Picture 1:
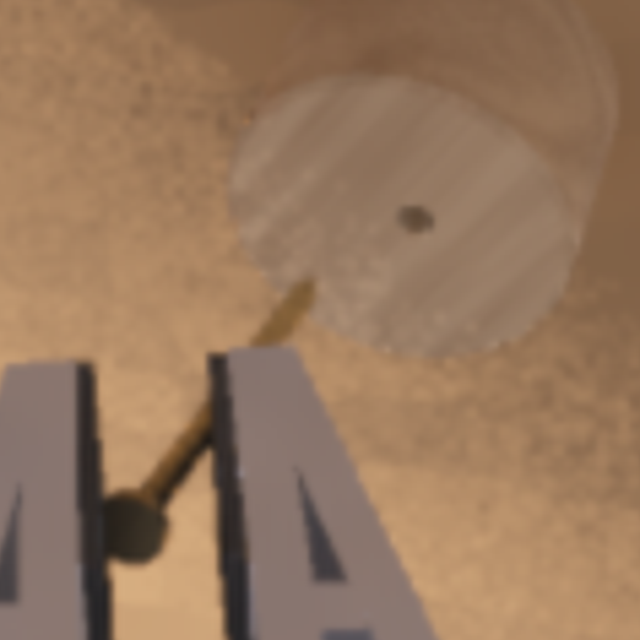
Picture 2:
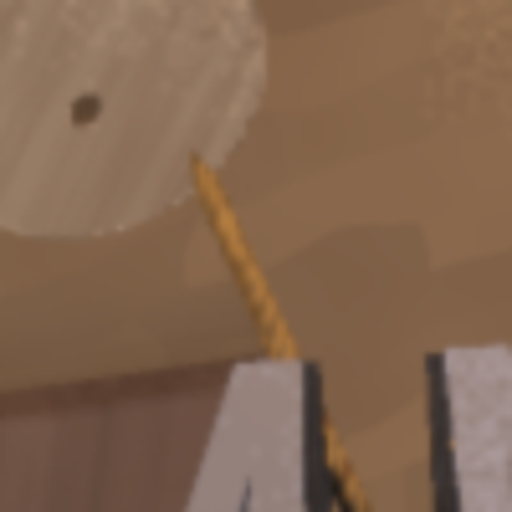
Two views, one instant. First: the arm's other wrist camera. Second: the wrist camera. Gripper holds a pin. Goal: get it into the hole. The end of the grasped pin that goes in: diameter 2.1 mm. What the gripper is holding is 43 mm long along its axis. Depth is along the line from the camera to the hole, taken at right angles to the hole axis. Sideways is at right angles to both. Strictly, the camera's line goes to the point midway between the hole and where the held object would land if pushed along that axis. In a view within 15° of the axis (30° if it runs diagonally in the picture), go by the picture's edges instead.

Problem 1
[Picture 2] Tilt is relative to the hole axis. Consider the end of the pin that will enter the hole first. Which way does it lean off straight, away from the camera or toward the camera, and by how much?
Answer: Toward the camera, 18.3°
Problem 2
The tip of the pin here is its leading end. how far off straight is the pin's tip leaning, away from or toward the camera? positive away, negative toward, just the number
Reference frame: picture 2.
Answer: -18.3°
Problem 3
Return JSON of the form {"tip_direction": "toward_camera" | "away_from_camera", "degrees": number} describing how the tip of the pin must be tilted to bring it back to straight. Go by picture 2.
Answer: {"tip_direction": "away_from_camera", "degrees": 18.3}
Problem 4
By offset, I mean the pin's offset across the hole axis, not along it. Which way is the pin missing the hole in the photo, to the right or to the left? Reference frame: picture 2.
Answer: It's missing it to the right.
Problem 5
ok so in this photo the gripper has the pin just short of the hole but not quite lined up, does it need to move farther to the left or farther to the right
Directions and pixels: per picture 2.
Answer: farther to the left
